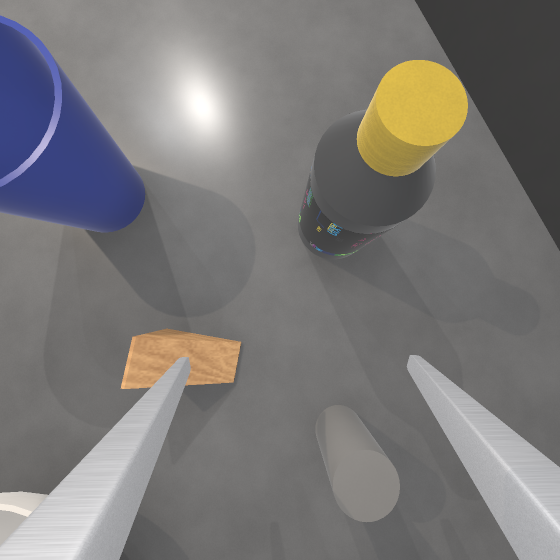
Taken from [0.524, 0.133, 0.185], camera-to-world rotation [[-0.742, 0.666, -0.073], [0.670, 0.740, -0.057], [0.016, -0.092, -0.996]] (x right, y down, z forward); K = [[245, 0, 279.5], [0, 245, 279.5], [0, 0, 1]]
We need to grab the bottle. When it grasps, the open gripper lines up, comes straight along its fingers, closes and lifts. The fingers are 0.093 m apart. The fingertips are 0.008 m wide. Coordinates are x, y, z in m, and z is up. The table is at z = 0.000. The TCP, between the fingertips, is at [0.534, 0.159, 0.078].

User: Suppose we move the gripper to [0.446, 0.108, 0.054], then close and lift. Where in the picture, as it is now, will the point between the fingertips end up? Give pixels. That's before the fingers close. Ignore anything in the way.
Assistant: [350, 175]

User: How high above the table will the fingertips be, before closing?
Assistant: 0.054 m

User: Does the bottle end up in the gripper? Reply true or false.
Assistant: true

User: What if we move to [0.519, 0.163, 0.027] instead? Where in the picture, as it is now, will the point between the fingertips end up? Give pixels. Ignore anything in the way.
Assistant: [313, 331]

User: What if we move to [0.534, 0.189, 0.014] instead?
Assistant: [320, 372]
